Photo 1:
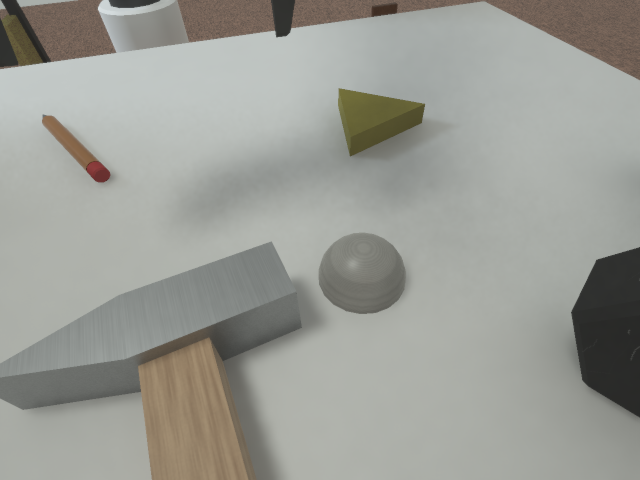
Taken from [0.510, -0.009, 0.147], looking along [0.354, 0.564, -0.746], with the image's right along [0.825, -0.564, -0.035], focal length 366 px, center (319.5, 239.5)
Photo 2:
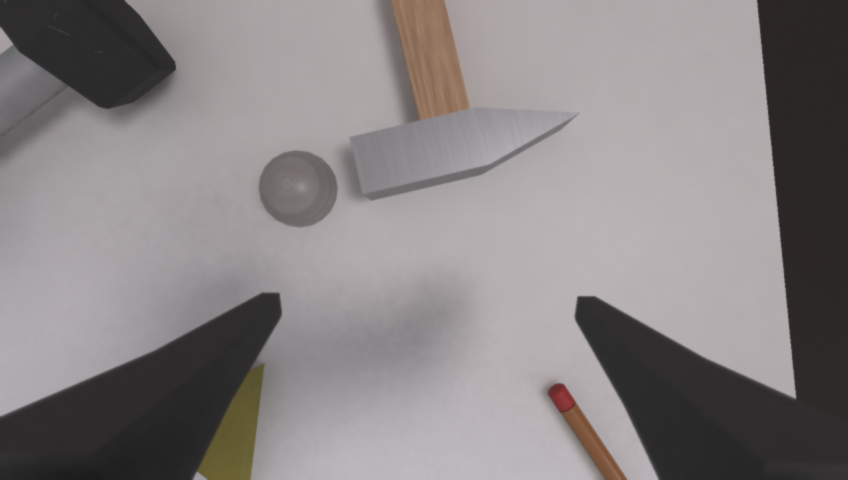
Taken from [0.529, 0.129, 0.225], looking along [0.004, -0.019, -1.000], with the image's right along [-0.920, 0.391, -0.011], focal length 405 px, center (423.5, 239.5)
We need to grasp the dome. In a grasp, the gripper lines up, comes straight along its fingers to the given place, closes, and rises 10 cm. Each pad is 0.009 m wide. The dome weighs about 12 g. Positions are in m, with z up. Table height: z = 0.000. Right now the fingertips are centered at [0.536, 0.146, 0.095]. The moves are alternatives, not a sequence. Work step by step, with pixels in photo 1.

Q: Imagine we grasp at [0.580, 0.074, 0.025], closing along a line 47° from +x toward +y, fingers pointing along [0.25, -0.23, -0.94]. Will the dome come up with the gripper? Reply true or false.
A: Open fingertips: [345, 339] and [363, 174]
Their height above the table: 0.025 m
Way in: clear.
Between the pads: nothing. They close 0.003 m short of it.
Answer: false

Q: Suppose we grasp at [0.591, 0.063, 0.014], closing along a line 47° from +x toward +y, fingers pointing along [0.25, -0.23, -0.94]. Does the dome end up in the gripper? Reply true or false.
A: Open fingertips: [384, 361] and [390, 193]
Their height above the table: 0.014 m
Way in: clear.
The fingers overlap it by 0.009 m from their tips.
They meet a corner or a slope.
That's too steep for friction to hold.
Answer: false
